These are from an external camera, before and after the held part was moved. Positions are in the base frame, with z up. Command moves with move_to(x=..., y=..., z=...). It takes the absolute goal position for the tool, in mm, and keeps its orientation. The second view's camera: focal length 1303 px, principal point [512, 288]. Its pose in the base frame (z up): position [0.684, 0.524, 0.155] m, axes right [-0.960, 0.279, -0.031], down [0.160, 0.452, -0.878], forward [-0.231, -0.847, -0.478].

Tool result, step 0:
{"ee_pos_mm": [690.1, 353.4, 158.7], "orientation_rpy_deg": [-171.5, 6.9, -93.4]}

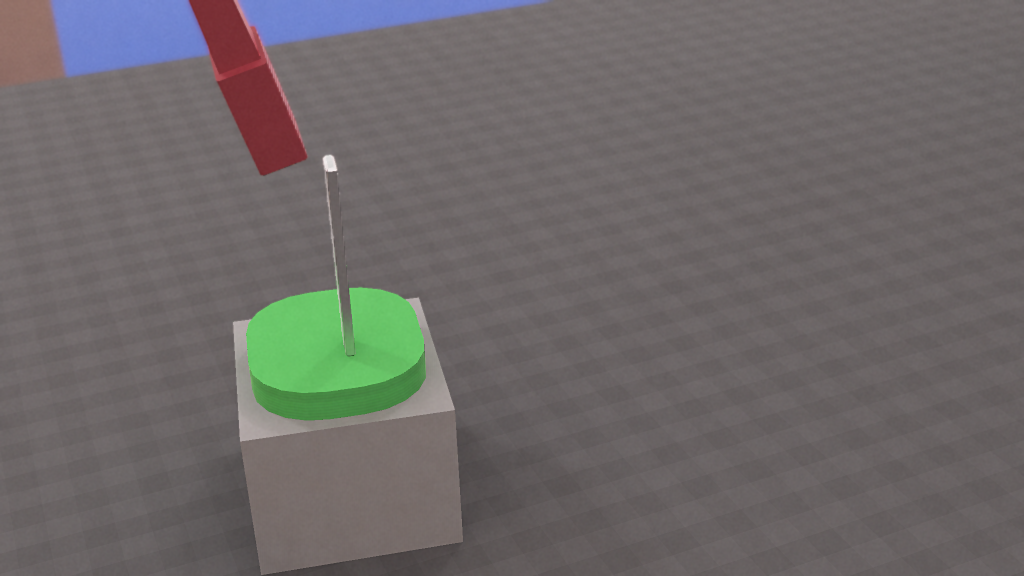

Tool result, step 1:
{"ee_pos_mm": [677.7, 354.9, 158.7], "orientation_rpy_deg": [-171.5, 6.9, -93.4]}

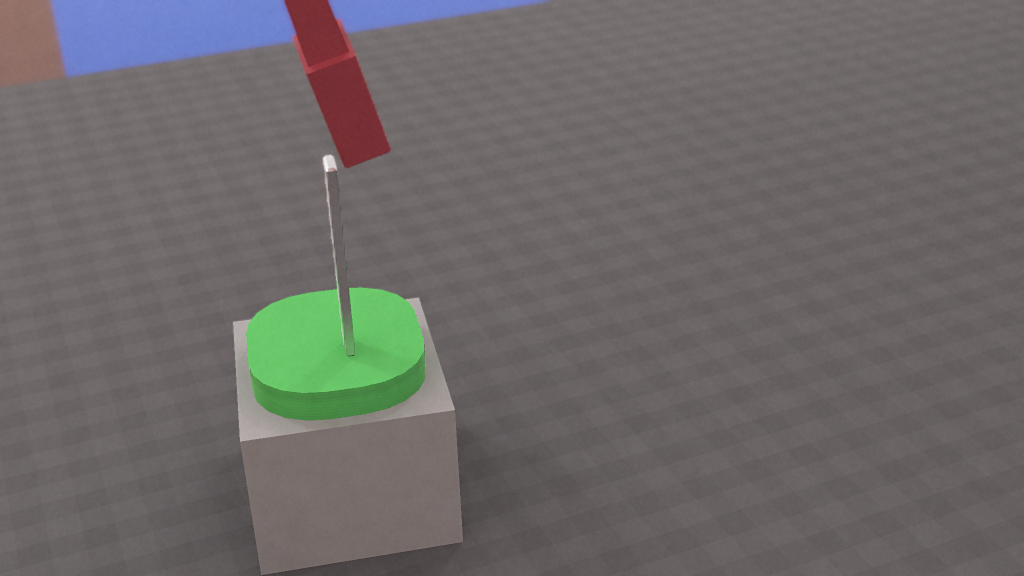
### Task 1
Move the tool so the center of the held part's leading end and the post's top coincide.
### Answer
move_to(x=682.6, y=353.9, z=155.6)
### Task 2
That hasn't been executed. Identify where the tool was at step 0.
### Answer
[690.1, 353.4, 158.7]
